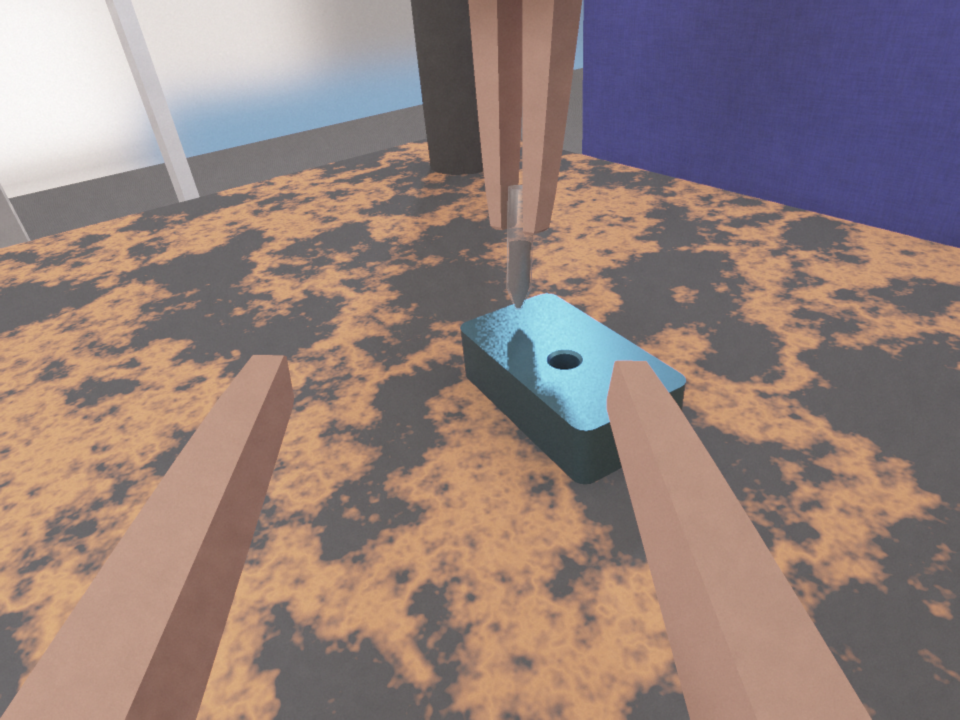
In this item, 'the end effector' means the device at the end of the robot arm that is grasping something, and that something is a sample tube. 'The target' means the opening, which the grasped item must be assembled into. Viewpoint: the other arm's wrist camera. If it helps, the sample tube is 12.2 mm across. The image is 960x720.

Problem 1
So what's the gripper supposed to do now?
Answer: Tilt the sample tube's top 3.9° left and 8.9° to the near side, pivoting on its lower end. Move the sample tube 20.9 mm right and 35.9 mm to the near side. Then push it straight in.
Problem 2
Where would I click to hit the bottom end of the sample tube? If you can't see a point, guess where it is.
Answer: [518, 309]
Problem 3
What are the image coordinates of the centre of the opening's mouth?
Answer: [564, 359]
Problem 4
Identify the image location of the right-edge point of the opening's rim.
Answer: [579, 358]
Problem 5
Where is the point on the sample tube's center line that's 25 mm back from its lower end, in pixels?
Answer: [519, 260]
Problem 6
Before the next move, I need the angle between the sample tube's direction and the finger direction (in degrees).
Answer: 0.0
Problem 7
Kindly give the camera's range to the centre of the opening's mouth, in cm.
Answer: 27.6 cm
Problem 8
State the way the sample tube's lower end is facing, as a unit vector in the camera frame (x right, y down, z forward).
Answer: [0.00, 0.91, 0.42]
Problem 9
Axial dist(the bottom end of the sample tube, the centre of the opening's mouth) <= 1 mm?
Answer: no
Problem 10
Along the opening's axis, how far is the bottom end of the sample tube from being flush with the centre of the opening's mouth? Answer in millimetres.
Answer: 6.8 mm
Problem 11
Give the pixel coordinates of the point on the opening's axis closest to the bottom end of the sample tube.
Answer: [564, 346]
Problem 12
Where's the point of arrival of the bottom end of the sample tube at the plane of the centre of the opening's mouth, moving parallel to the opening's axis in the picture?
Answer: [519, 320]
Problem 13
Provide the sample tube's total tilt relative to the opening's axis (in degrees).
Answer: 9.7
